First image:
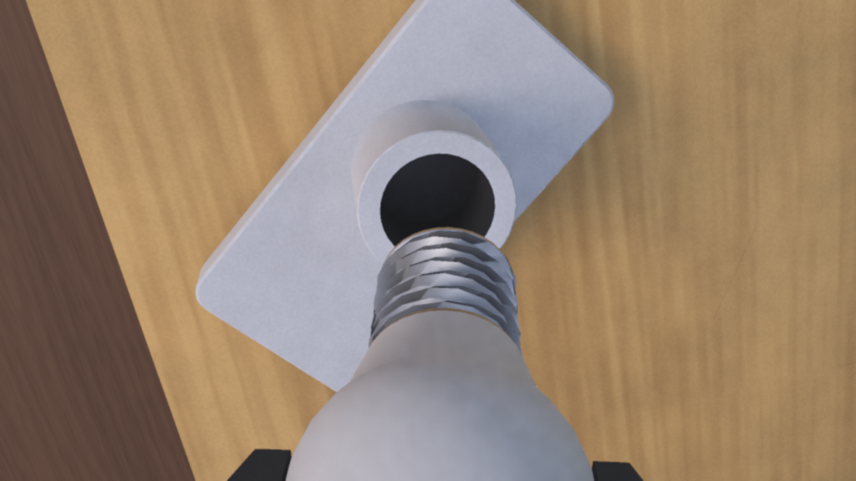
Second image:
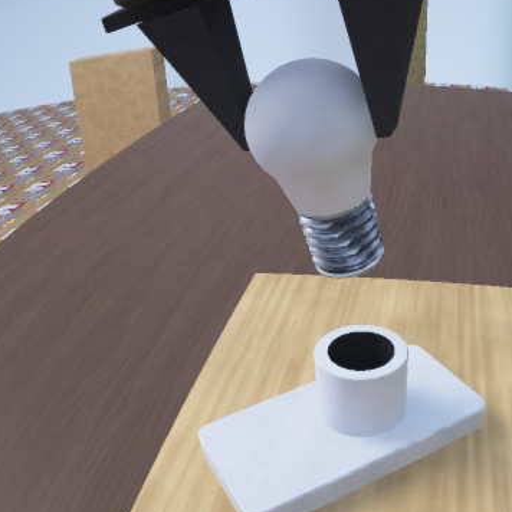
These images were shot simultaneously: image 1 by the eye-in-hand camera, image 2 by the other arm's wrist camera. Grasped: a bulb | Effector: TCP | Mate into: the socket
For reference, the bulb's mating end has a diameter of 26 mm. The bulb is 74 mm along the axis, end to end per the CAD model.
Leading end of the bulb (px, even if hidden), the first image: [446, 282]
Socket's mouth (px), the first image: [437, 209]
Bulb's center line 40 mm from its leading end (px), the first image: [441, 439]
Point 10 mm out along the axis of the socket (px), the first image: [444, 225]
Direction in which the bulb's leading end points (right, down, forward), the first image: [0.04, -0.53, 0.85]
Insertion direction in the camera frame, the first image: [-0.13, -0.38, 0.92]
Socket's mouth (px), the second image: [361, 350]
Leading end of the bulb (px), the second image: [349, 258]
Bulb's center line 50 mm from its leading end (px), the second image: [314, 132]
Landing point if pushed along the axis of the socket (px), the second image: [352, 348]
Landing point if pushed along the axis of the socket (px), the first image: [421, 209]
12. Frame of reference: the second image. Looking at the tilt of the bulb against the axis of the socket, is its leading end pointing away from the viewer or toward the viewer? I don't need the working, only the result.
Away
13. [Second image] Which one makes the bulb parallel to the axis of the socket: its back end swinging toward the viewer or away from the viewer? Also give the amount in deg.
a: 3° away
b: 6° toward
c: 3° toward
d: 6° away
d
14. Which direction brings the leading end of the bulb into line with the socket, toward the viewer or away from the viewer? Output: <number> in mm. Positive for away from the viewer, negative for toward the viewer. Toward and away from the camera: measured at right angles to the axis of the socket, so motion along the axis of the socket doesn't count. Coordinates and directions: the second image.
-1.5
